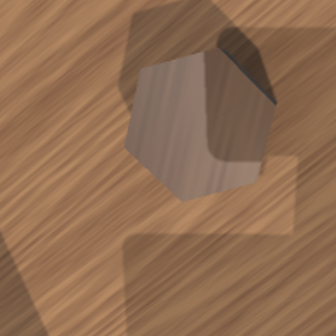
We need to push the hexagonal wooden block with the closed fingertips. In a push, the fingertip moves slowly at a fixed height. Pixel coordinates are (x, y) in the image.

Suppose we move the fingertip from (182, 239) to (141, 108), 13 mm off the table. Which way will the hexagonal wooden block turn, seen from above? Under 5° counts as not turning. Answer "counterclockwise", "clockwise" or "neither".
clockwise
